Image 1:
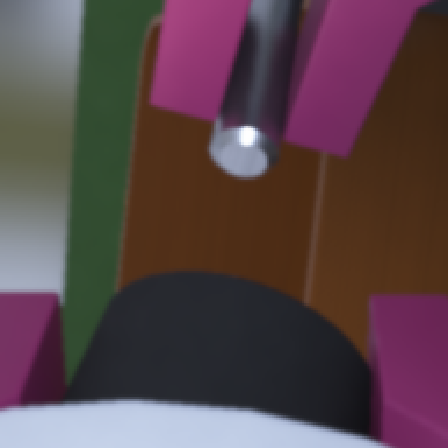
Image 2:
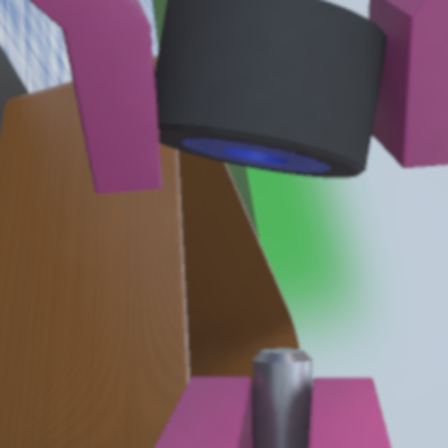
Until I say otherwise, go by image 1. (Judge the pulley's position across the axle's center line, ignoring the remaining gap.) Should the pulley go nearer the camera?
Yes
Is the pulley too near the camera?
No
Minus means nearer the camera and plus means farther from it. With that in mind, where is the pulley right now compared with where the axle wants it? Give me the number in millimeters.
+2.4 mm
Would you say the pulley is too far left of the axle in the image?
No
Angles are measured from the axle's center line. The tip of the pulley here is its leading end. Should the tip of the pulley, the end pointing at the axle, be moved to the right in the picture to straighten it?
No
